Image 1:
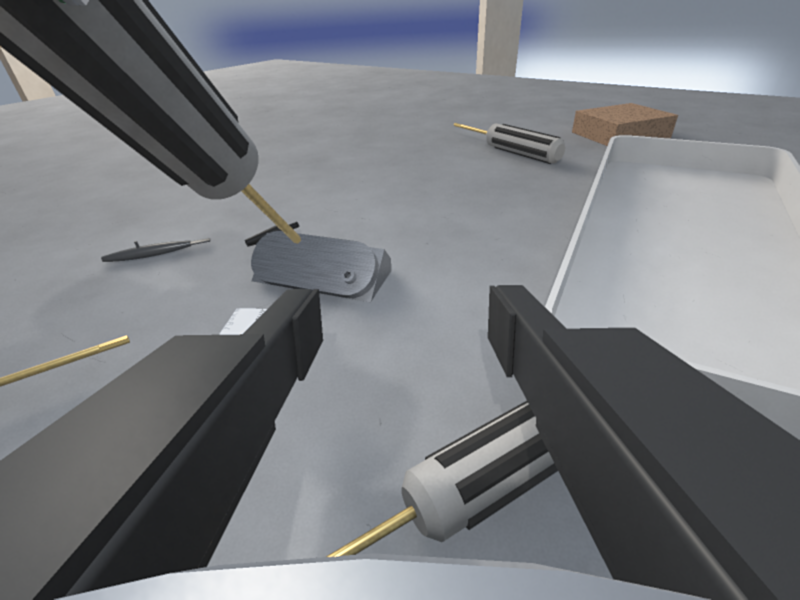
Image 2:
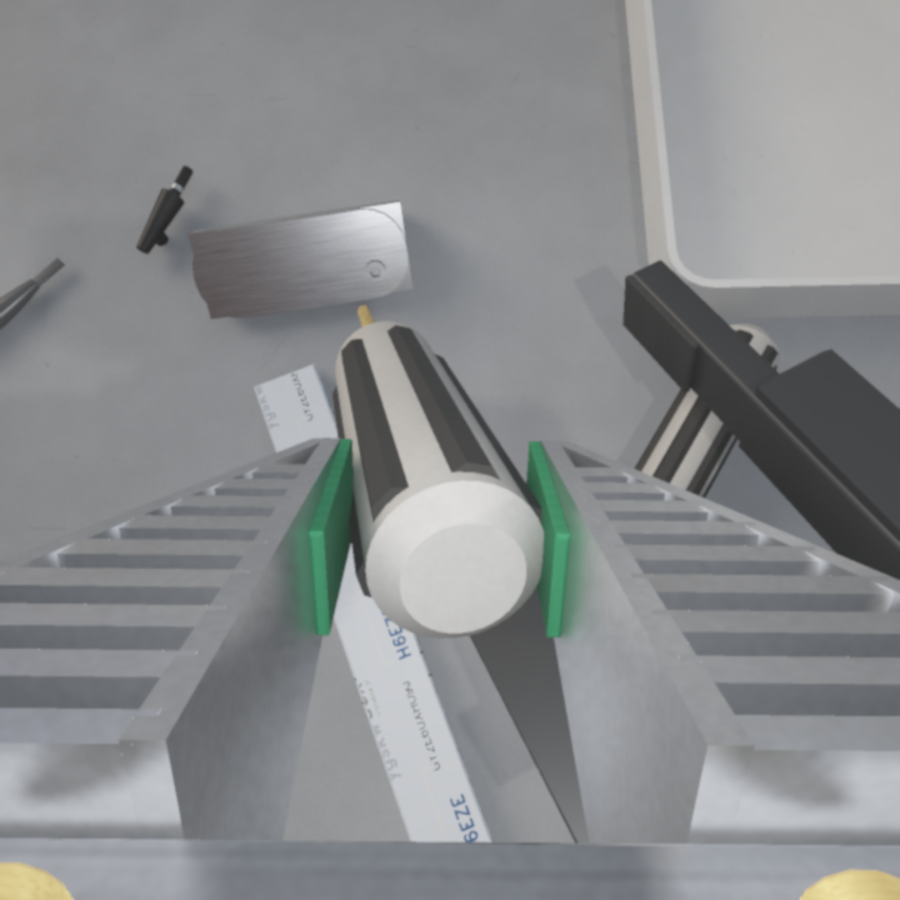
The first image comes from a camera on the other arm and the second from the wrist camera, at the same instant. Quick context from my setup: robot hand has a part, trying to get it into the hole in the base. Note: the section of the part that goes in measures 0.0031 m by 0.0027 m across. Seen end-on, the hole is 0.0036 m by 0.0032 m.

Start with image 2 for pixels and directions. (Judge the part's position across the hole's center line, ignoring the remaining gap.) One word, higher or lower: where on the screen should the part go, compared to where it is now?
higher
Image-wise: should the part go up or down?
Up
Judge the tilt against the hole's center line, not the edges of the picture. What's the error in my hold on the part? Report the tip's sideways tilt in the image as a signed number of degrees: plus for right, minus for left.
-7°
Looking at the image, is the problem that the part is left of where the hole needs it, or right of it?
It's left of it.
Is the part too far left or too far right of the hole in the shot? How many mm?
Left, 1.8 mm
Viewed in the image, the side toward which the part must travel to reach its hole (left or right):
Right
